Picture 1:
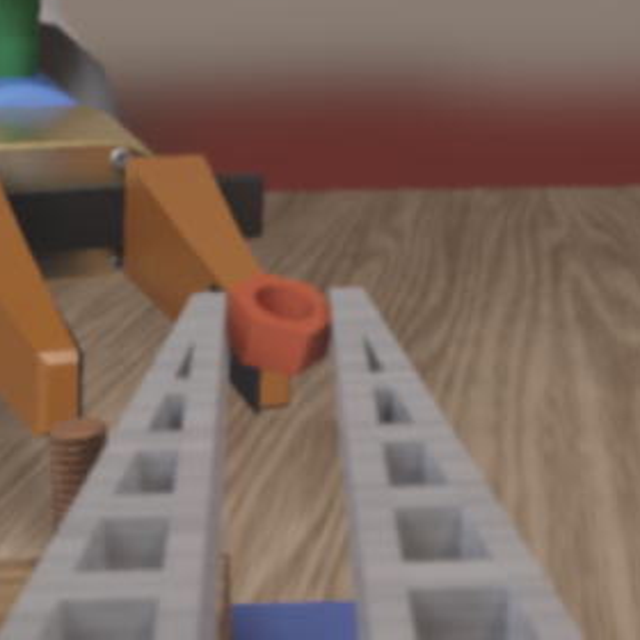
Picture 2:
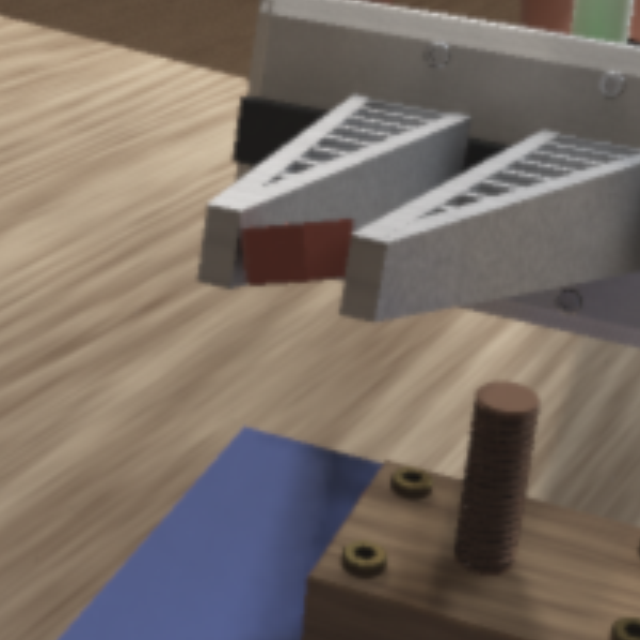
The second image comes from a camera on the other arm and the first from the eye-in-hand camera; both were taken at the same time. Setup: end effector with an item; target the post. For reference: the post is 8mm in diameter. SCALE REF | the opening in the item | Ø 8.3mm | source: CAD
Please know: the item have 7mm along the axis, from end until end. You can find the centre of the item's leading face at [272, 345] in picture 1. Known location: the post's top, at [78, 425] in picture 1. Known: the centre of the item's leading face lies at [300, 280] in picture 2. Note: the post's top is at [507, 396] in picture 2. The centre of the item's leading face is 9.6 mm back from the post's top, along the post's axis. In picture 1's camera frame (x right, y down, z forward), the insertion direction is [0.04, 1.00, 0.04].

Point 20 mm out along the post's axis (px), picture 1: [71, 278]
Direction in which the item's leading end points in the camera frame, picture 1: [-0.24, 0.90, 0.35]
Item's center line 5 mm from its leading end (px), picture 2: [297, 238]
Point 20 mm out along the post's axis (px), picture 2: [530, 240]
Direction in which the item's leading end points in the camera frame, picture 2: [0.09, 0.99, 0.07]
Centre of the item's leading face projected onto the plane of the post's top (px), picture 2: [295, 351]
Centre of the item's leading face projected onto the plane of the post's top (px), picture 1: [274, 415]
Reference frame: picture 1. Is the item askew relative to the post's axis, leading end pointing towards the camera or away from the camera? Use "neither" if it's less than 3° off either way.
Away
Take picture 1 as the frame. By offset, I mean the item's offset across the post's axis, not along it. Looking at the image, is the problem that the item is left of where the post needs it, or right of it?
It's right of it.
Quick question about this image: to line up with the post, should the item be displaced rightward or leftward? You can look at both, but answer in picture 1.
It should be displaced leftward.
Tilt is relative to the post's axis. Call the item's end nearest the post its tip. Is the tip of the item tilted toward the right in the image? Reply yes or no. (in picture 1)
no
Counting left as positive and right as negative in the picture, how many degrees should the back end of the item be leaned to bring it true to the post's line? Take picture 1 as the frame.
14°
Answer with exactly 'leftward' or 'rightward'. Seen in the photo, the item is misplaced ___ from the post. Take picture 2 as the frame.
leftward
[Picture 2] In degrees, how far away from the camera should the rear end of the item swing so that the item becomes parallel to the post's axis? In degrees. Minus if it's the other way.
-22
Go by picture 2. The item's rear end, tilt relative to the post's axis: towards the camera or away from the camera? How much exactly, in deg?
Away, 22°
